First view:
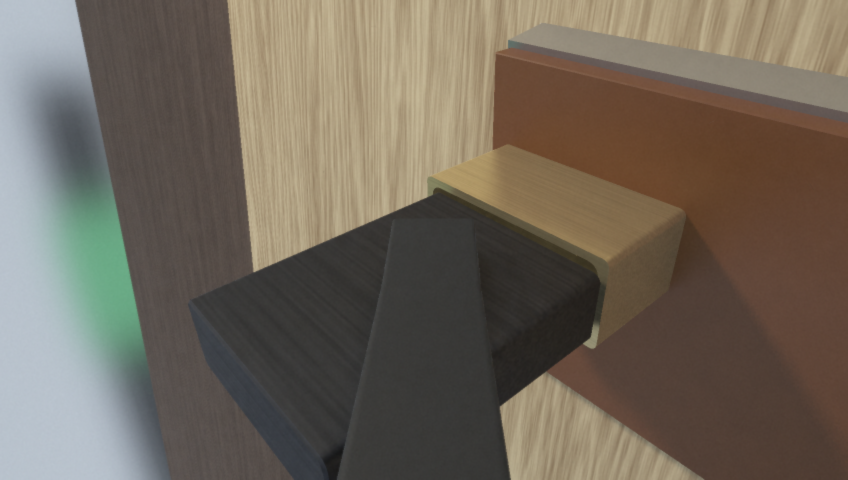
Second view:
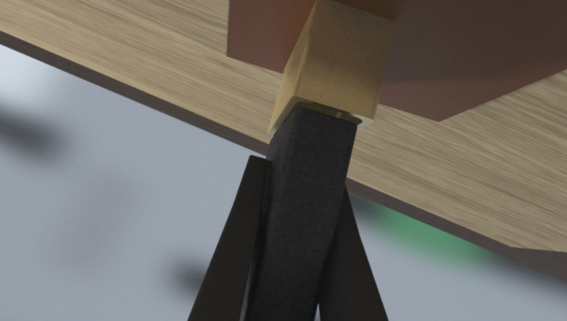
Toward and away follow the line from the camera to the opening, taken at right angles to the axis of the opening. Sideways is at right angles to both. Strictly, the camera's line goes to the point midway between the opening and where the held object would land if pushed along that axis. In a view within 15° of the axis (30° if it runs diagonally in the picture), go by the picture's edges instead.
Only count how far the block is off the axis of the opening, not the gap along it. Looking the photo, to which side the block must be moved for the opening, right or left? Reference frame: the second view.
Right
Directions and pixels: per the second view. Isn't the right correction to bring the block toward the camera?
No
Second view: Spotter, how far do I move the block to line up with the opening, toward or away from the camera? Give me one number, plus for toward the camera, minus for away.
-3.7 mm
